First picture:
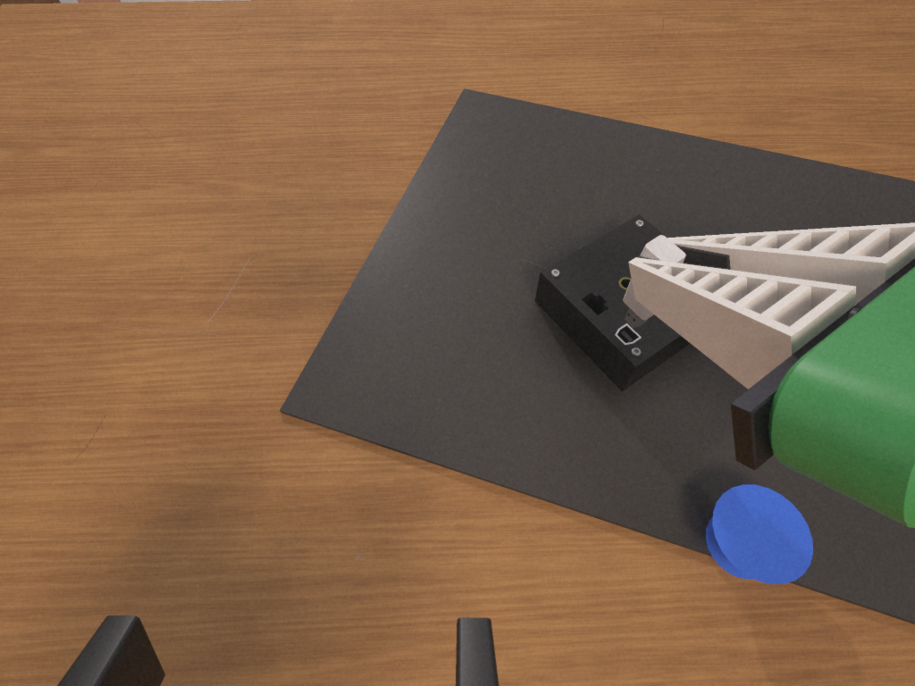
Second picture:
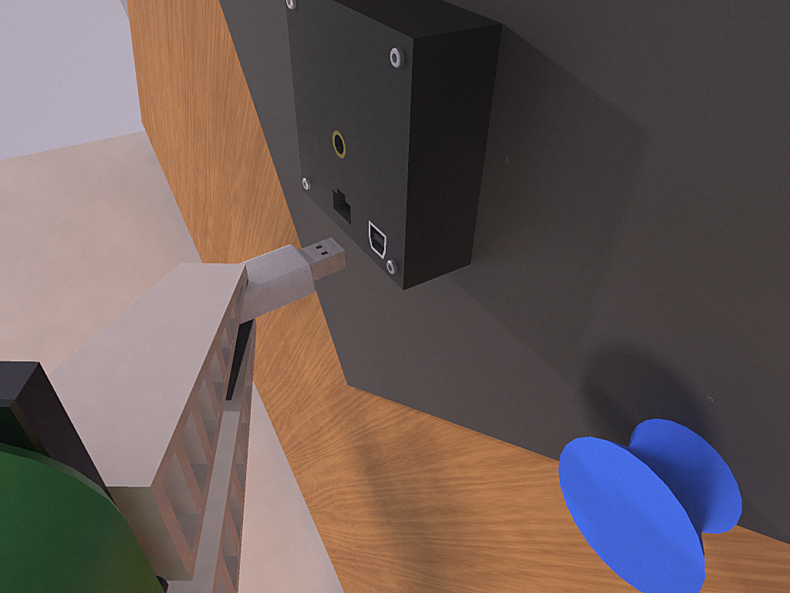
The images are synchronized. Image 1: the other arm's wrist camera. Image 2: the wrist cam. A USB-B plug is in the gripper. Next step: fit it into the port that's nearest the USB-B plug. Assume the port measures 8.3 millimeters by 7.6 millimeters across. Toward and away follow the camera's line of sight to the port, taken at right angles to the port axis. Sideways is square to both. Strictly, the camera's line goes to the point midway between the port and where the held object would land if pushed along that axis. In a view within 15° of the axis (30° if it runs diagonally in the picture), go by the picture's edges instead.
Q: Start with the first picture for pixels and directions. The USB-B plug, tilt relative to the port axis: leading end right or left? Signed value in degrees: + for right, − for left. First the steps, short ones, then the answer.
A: Leading end at [634, 319]
30 mm back along its center line: [651, 281]
If it were straight, that would be at [653, 278]
The difference has a component of 0.8 px left
At about 2.52 px/mm, that's 0.8 / 2.52 = 0.3 mm
Its rear end leans asin(0.3 / 30) = 1° that way, so its leading end points right
Final answer: 1

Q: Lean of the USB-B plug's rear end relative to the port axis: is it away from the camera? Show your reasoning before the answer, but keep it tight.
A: If it were straight, the USB-B plug would be seen about 38° from end-on
It's seen about 35° from end-on
Its rear end leans 38 - 35 = 3° toward the camera, so its leading end points away from the camera
Final answer: no
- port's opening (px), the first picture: [627, 335]
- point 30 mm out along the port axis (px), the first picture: [644, 297]
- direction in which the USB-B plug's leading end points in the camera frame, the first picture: [0.04, 0.50, 0.87]
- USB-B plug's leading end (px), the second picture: [340, 253]
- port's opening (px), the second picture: [377, 240]
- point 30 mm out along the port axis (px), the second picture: [286, 271]
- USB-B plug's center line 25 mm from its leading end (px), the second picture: [261, 284]
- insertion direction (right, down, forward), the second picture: [0.84, -0.33, 0.42]
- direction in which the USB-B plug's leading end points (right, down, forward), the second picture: [0.84, -0.38, 0.40]
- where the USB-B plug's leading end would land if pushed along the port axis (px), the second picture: [377, 240]
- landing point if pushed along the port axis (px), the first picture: [627, 335]
